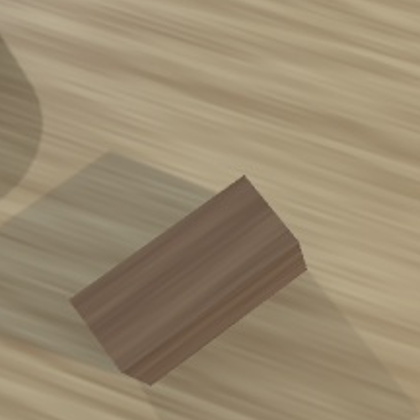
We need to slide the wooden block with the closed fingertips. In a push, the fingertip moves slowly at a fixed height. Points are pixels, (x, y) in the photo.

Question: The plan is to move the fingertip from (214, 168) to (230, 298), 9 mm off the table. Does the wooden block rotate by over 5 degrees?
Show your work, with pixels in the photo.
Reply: In the photo, it goes mostly down.
The center of mass is at (196, 283). Projected to the push's height, it's at (201, 289).
The push's line passes right of the center of mass.
Pushing down, right of the center of mass, turns it clockwise.
Answer: Yes.
